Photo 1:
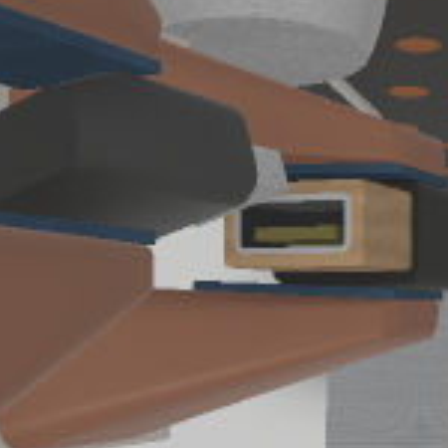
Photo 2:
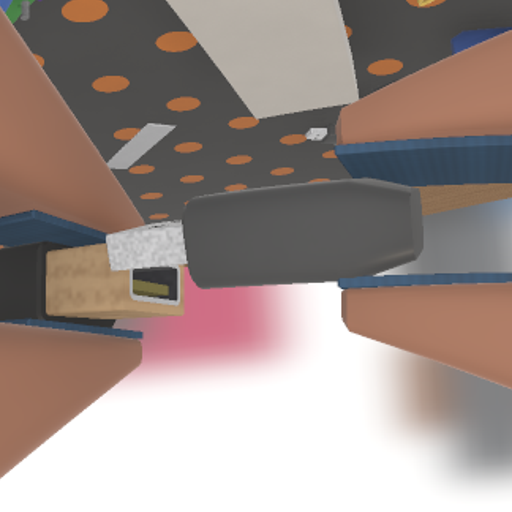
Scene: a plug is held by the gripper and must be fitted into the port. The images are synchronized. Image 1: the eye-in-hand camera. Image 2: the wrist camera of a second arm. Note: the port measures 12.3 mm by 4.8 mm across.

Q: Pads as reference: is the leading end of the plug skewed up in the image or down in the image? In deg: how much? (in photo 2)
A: 0 deg
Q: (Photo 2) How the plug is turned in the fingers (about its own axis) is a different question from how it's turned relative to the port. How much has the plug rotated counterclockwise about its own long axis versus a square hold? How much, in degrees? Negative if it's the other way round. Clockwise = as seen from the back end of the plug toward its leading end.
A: 17
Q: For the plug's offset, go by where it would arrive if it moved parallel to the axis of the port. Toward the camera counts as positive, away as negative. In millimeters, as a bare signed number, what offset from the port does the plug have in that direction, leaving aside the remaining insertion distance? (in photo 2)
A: 5.7
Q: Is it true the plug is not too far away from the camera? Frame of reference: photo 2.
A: Yes
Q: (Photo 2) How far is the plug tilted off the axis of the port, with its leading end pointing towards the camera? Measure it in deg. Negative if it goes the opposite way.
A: 0
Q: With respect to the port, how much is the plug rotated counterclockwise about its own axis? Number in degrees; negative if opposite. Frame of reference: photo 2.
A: 17
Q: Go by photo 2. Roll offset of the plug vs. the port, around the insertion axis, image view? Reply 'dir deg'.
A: ccw 17
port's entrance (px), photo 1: (291, 224)
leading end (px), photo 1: (238, 189)
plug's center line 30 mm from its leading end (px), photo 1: (62, 155)
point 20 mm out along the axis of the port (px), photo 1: (188, 207)
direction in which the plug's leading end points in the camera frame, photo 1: [0.36, 0.02, 0.93]
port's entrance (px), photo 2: (156, 280)
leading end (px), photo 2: (132, 246)
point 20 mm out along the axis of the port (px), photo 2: (294, 270)
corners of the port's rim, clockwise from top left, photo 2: (132, 257), (177, 268), (177, 301), (132, 294)
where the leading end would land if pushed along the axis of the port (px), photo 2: (131, 246)
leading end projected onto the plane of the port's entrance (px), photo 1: (238, 189)
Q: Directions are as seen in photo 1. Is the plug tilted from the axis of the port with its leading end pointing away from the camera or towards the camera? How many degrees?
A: 0 deg
